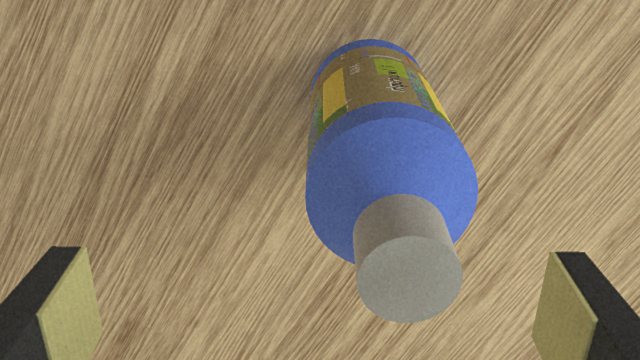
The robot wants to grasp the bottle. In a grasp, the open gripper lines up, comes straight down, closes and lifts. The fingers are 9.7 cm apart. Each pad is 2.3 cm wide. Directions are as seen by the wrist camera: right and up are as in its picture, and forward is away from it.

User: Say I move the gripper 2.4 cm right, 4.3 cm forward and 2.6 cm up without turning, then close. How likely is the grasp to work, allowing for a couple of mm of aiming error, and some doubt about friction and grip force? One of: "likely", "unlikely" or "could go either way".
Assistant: could go either way
